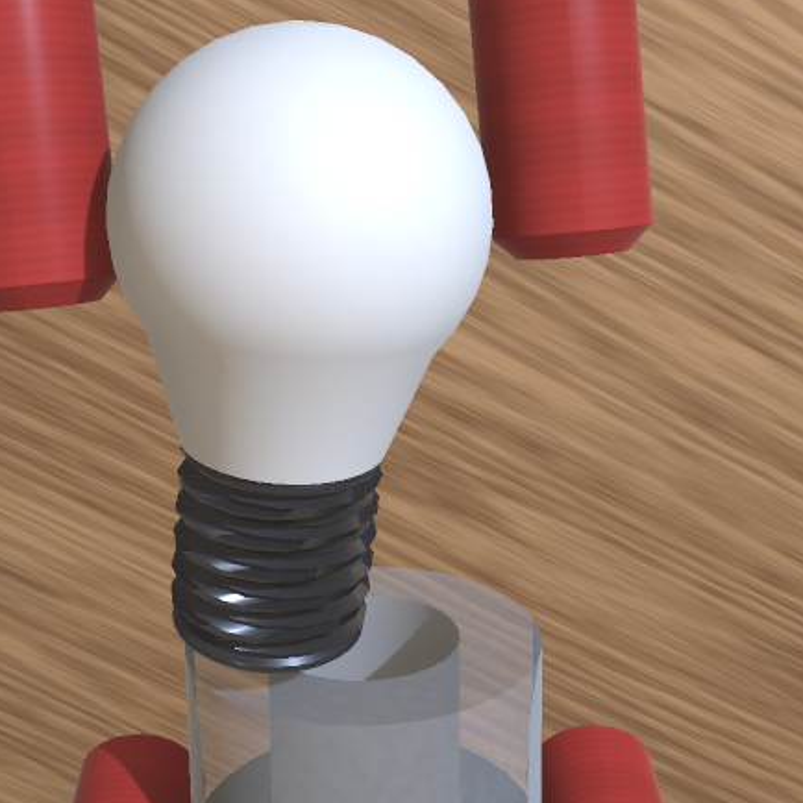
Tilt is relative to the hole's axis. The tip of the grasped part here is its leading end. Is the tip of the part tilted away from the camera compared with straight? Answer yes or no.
yes
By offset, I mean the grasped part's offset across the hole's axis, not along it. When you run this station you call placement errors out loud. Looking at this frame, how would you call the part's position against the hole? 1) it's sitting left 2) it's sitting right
1
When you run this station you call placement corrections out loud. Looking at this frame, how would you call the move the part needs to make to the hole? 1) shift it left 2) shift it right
2
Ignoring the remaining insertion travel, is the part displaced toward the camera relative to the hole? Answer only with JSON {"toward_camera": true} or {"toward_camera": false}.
{"toward_camera": true}
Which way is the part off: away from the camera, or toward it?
toward
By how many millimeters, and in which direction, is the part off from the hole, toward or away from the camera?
4.2 mm toward the camera
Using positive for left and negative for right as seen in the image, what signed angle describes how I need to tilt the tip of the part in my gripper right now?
-6°
